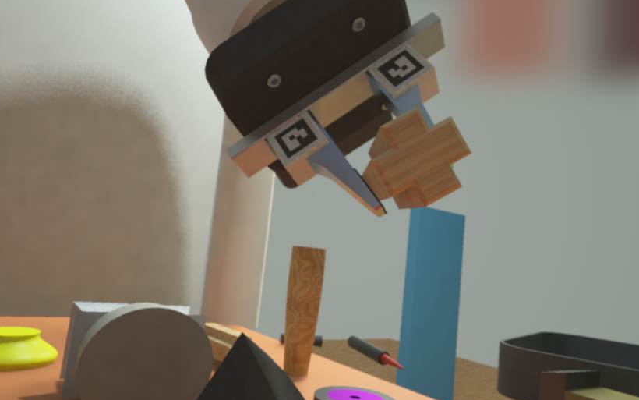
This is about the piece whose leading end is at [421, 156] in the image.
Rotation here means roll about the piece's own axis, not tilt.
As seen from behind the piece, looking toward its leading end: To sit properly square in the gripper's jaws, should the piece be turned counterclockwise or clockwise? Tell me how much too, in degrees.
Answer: Clockwise, 5.2°

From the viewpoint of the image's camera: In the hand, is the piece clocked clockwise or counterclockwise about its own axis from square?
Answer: Clockwise
